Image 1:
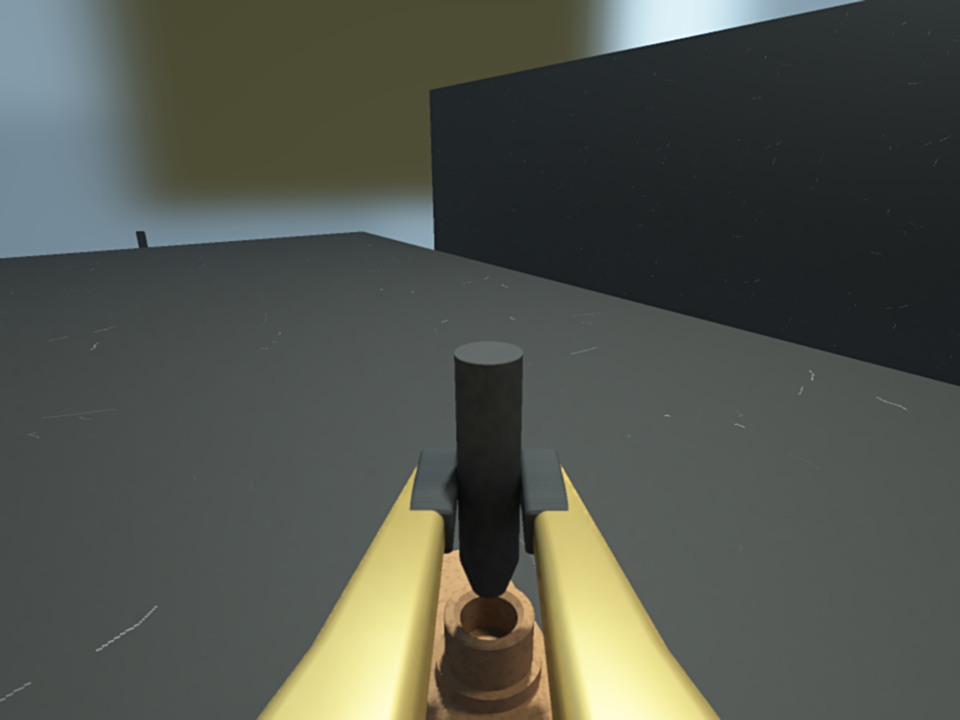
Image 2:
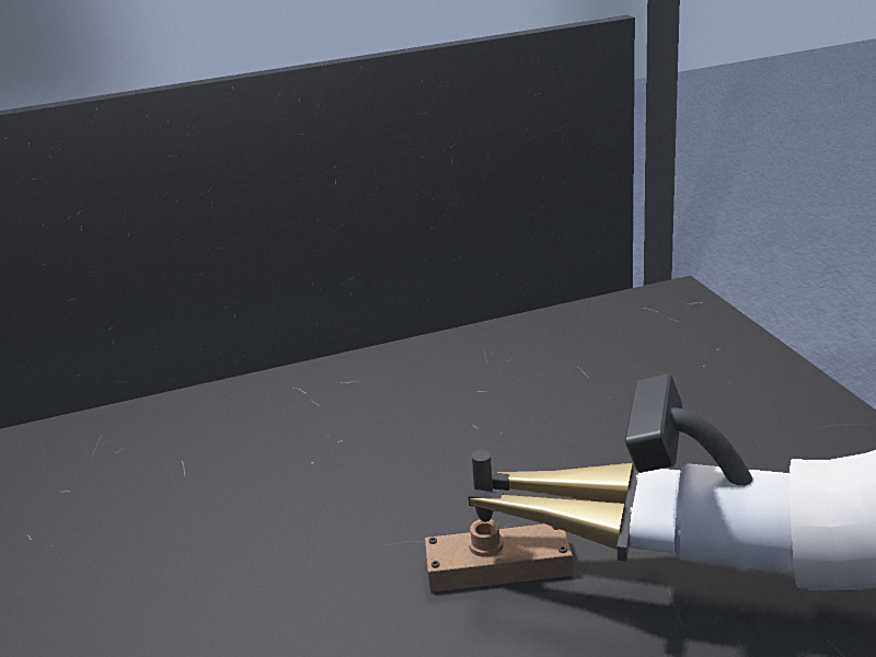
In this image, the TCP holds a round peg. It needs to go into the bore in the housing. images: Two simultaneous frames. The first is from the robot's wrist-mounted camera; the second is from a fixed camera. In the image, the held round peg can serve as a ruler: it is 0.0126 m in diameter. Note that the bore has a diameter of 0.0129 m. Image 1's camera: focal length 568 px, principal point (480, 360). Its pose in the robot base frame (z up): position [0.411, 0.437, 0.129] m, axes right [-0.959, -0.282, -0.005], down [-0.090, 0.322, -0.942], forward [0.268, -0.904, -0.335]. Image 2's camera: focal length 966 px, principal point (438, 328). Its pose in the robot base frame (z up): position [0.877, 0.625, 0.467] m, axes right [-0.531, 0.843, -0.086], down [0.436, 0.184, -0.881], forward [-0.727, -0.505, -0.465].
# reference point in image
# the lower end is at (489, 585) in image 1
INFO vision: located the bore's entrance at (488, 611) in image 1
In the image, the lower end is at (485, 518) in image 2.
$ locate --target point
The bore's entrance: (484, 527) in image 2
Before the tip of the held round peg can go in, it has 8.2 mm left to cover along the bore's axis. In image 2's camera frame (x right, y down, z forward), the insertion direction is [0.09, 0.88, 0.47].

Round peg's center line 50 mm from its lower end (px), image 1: (488, 366)
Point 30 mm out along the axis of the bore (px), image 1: (488, 494)
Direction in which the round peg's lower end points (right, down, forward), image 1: [0.01, 0.94, 0.35]
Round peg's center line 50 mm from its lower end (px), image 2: (481, 458)
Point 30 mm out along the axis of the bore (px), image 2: (481, 492)
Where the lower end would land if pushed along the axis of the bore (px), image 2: (486, 527)
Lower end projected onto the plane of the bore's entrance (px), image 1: (489, 615)
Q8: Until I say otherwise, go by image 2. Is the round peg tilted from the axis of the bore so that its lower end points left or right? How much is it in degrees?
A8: Left, 1 deg
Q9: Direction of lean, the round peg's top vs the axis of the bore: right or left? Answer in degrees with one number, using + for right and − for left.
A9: 1
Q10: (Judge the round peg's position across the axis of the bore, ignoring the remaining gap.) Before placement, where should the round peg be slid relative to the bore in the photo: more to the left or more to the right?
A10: It should be slid more to the left.
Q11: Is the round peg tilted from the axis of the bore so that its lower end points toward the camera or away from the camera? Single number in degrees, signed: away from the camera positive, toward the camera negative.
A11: 0
